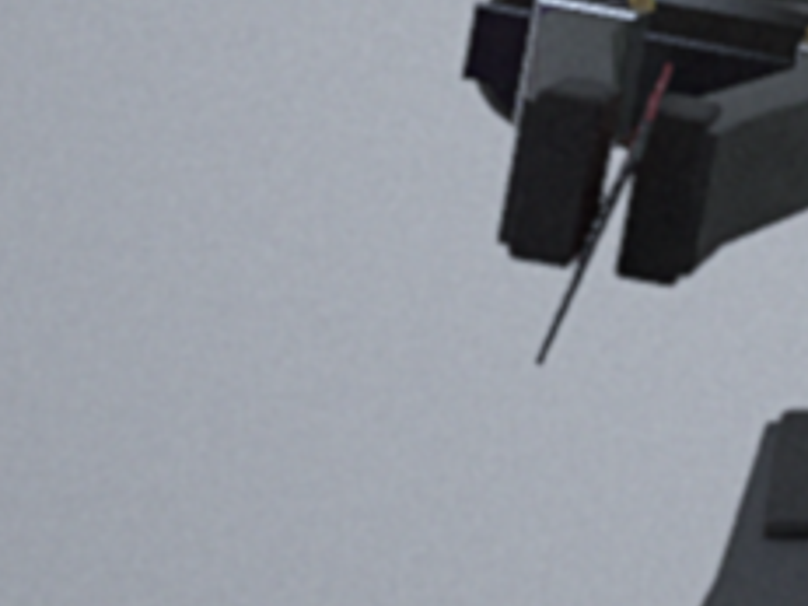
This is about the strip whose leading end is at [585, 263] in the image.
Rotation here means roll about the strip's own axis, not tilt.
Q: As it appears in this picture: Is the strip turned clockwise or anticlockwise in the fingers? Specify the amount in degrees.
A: 15° clockwise
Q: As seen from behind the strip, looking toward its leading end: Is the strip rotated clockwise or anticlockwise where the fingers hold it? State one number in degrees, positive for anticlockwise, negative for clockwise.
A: +15
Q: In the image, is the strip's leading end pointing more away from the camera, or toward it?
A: Toward
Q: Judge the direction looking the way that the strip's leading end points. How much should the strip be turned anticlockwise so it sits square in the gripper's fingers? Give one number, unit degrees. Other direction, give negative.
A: -15
